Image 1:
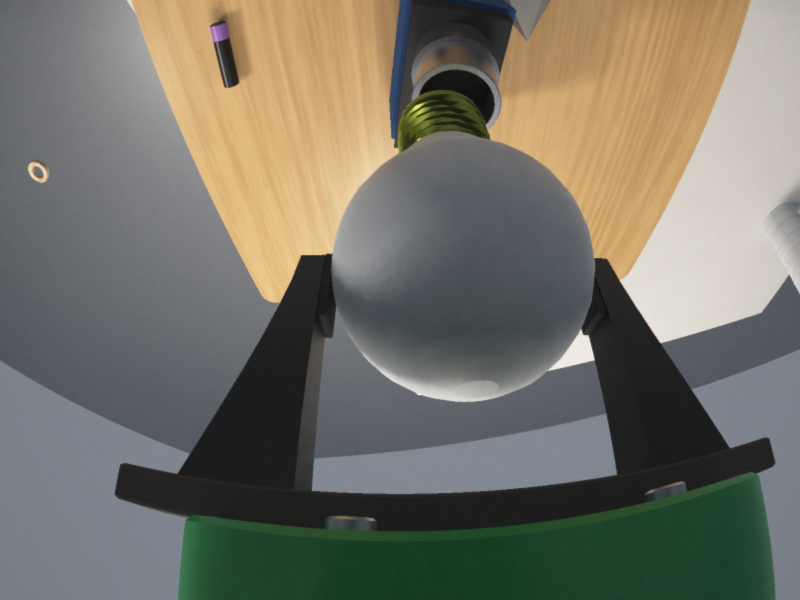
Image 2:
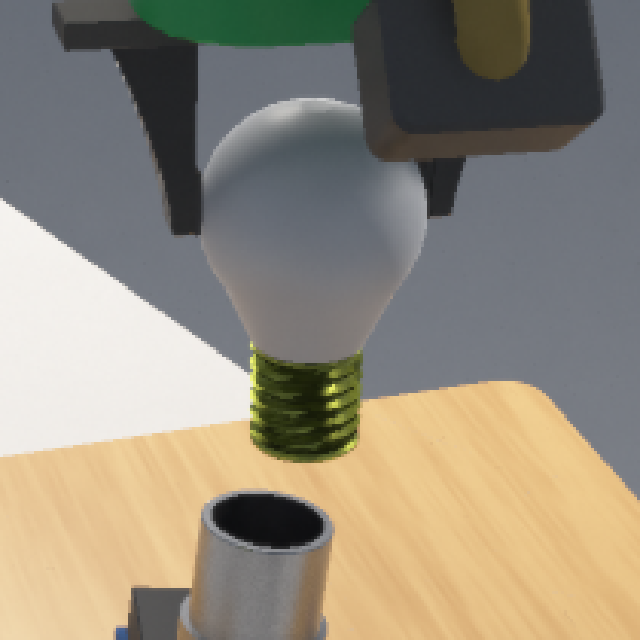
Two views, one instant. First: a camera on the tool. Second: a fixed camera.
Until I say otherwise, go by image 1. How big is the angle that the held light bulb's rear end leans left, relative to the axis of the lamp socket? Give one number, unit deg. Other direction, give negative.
-6

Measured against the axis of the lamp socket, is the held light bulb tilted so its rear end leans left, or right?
Right

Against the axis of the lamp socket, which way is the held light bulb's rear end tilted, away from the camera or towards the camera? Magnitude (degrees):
0°

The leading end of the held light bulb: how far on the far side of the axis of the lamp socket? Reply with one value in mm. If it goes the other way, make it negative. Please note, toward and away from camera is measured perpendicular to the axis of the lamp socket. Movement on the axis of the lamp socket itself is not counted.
-3.2

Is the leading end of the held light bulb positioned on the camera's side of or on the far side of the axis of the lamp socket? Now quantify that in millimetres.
Camera's side, 3.2 mm
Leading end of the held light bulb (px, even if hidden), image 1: (441, 126)
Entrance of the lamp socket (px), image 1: (456, 104)
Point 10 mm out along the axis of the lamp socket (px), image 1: (456, 116)
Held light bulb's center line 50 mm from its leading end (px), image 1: (459, 244)
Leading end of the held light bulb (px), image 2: (304, 439)
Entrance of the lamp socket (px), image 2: (268, 520)
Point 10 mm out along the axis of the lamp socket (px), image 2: (273, 482)
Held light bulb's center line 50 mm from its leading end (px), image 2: (311, 240)
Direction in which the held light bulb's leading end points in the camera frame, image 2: [-0.04, 0.90, 0.43]
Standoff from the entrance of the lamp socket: 22.7 mm
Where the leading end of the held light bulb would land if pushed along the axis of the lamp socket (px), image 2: (291, 525)
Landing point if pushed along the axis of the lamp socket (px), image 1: (442, 95)

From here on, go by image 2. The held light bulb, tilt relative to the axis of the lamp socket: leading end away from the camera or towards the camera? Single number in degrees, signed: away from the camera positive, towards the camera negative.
2

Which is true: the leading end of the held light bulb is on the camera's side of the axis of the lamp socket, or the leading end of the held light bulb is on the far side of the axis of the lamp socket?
Camera's side

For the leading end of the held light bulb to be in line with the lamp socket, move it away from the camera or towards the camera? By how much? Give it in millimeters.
Away, 1.2 mm
